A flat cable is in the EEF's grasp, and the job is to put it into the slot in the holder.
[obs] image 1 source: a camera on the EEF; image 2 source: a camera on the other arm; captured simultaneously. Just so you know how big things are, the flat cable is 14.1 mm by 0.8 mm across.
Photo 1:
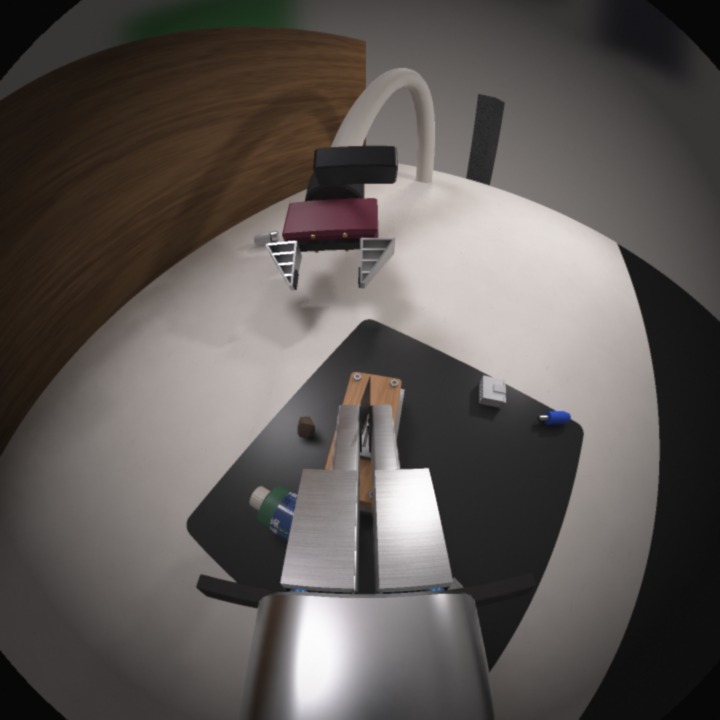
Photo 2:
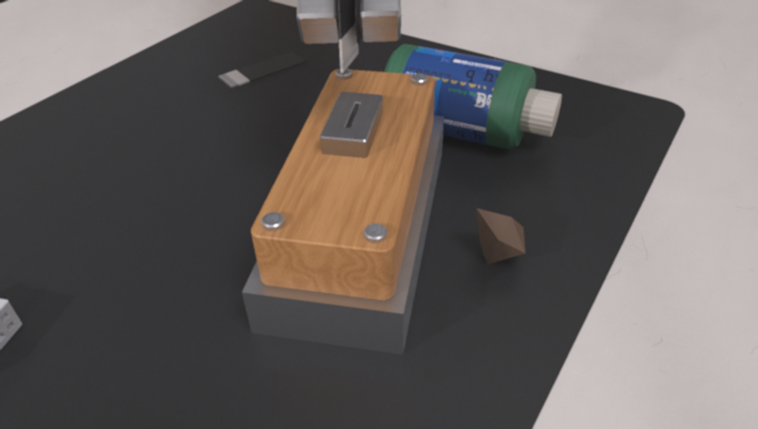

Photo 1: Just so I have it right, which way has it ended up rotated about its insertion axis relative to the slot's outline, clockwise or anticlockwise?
Clockwise

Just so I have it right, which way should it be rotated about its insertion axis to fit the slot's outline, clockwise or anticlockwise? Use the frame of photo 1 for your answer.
Anticlockwise

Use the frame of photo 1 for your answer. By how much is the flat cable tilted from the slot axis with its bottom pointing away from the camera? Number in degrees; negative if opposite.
3

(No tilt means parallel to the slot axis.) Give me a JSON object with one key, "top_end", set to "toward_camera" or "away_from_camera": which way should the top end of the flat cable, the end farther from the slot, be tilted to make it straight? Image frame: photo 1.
{"top_end": "away_from_camera"}

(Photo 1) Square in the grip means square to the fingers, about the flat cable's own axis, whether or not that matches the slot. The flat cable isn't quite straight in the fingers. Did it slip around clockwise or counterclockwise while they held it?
It slipped around clockwise, 18 degrees.

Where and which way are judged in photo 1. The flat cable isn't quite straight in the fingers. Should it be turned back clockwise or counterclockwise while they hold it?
It should be turned back counterclockwise, 18 degrees.
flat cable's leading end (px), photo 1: (366, 424)
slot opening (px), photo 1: (366, 436)
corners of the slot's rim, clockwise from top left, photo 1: (367, 425), (369, 426), (365, 446), (362, 446)
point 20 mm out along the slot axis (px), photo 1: (366, 423)
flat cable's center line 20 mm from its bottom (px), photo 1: (366, 410)
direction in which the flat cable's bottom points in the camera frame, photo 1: [0.02, 0.56, 0.83]
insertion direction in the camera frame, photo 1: [0.00, 0.60, 0.80]
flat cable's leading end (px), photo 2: (349, 62)
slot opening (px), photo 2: (352, 114)
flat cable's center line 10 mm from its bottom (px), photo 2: (348, 30)
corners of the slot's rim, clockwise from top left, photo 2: (355, 102), (360, 102), (350, 127), (344, 126)
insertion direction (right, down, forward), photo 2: [0.02, 0.76, 0.65]
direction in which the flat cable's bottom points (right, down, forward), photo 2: [0.01, 0.79, 0.61]
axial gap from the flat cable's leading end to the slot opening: 18 mm
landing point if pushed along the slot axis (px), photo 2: (352, 114)
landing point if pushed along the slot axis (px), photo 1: (366, 435)

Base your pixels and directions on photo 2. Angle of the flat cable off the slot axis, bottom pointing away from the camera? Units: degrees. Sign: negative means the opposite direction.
-3

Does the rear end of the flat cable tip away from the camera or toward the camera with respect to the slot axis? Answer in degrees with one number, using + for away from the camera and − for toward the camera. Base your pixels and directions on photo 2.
3
